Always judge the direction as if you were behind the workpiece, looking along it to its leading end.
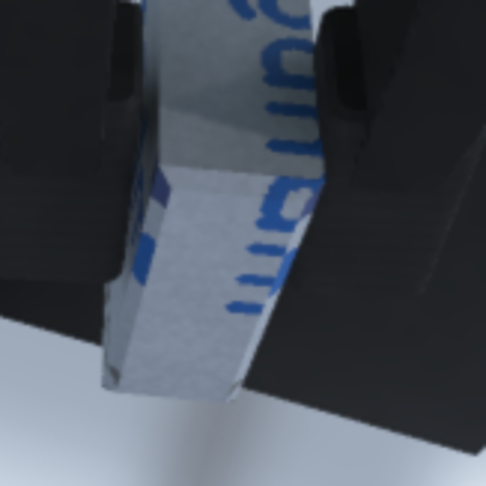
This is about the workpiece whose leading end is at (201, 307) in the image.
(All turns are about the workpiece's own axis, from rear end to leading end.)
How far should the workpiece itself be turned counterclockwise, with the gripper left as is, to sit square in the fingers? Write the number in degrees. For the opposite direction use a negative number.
-5
